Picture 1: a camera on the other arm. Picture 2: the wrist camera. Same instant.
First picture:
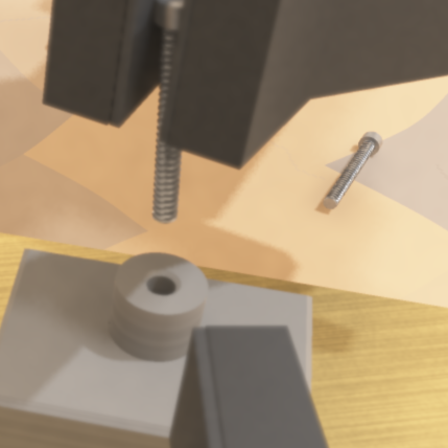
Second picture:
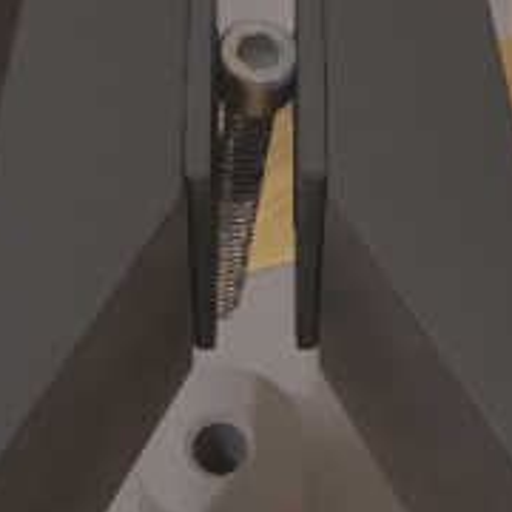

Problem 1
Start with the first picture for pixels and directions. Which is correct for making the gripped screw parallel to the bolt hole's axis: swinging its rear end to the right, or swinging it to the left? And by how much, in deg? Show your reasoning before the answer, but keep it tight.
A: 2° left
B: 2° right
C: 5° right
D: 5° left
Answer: Tip at (164, 217)
20 mm back along its center line: (174, 61)
If it were straight, that would be at (191, 66)
The difference has a component of 17.3 px to the left
At about 9.69 px/mm, that's 17.3 / 9.69 = 1.8 mm
Its rear end leans asin(1.8 / 20) = 5° that way, so its tip points to the right
Answer: C
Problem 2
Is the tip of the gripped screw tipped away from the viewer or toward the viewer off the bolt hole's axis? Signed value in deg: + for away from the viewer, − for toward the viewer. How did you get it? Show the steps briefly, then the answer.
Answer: If it were straight, the gripped screw would be seen about 52° from end-on
It's seen about 54° from end-on
Its rear end leans 54 - 52 = 2° away from the viewer, so its tip points toward the viewer
Answer: -2
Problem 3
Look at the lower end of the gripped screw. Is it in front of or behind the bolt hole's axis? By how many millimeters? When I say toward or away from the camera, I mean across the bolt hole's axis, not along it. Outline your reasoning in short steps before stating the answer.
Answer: The first picture: tip at (164, 217), bolt hole at (161, 282)
The second picture: tip at (218, 300), bolt hole at (220, 444)
Let g be the gap along the axis, d the offset away from the first picture's camera, and s the offset to the right in the first picture
s ≈ -1.0 mm
In the first picture it looks 7.5 mm out along the axis: 0.75 g + 0.66 d = 7.5
In the second picture it looks 8.8 mm out along the axis: 0.42 g - 0.88 d - 0.22 s = 8.8
Solving: g = 13.1 mm, d = -3.5 mm
Answer: 3.5 mm in front
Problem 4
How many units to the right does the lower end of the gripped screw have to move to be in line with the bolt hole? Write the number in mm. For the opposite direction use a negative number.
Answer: +1.0
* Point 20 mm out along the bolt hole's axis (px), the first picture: (185, 151)
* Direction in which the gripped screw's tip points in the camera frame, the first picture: [0.04, 0.77, 0.64]
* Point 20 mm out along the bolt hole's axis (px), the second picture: (215, 299)
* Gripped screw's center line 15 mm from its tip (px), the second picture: (238, 176)
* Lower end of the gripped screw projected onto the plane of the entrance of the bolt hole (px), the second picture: (220, 393)
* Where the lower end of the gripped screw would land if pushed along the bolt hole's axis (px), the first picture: (150, 299)
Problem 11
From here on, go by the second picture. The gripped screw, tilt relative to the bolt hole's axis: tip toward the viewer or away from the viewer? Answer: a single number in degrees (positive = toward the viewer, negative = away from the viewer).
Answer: 0
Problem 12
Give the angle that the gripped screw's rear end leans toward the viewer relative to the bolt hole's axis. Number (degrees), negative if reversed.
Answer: 0
